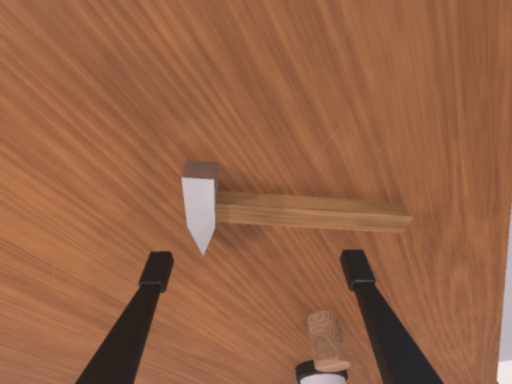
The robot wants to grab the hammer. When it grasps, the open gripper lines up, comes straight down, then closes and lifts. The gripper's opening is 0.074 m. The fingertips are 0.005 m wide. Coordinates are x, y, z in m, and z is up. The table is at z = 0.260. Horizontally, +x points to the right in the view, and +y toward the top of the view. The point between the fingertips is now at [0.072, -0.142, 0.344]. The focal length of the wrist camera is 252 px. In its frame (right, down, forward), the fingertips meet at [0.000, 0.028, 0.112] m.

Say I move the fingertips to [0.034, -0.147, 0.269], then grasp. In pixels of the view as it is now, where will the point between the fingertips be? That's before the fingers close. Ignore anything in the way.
[200, 169]

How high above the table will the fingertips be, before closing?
0.009 m

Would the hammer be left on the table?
No

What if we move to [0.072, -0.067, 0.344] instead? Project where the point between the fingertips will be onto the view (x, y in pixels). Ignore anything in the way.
[257, 74]

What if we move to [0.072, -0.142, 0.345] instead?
[256, 257]

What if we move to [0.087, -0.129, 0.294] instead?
[282, 168]

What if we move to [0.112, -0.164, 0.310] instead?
[323, 231]

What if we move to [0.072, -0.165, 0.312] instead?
[256, 234]

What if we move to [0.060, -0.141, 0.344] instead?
[230, 253]
